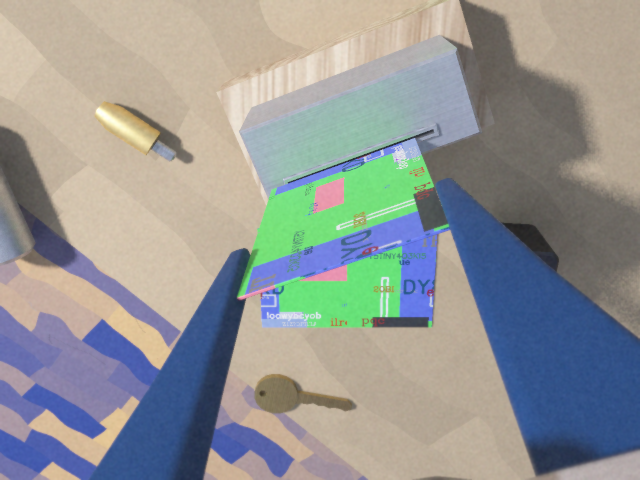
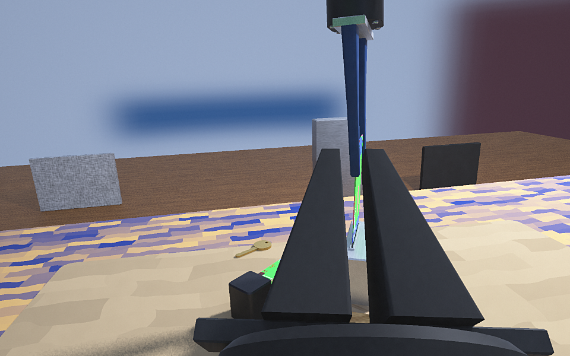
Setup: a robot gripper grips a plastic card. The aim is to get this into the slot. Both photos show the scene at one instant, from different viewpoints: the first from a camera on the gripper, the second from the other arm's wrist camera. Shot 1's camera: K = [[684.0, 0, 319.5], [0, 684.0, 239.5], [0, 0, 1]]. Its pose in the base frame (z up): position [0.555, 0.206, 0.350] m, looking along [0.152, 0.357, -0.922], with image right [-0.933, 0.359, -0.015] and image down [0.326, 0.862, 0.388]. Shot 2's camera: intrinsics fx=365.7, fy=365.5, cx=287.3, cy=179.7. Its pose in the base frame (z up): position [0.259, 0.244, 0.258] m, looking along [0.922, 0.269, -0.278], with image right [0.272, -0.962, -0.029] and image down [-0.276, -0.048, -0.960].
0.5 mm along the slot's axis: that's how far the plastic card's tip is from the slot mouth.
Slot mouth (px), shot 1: x=360, y=157
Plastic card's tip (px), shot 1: x=342, y=165
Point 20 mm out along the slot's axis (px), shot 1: x=362, y=174
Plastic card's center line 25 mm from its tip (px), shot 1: x=342, y=186
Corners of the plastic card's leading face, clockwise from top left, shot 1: x=275, y=188, x=411, y=139, x=411, y=141, x=276, y=190
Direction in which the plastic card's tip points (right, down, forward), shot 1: [0.03, -0.38, 0.93]
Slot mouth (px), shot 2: x=355, y=234
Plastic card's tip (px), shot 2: x=355, y=230
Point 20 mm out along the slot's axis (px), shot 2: x=355, y=213
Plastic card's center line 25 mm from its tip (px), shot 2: x=356, y=205
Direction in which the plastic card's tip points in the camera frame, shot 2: [0.01, 0.96, 0.27]
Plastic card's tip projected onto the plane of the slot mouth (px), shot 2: x=355, y=231
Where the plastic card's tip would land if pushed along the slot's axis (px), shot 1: x=342, y=164
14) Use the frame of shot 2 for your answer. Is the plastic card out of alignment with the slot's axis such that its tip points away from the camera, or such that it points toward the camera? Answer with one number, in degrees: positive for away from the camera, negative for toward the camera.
-1
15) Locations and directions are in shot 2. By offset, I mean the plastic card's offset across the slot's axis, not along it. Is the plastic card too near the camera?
No
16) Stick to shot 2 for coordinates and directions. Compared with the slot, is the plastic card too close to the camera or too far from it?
Too far
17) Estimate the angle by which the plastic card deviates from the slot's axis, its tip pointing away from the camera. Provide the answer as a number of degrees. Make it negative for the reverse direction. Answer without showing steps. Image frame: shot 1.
1
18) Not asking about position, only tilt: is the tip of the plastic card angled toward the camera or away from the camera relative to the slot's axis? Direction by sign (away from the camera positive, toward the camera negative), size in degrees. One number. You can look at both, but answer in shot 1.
1
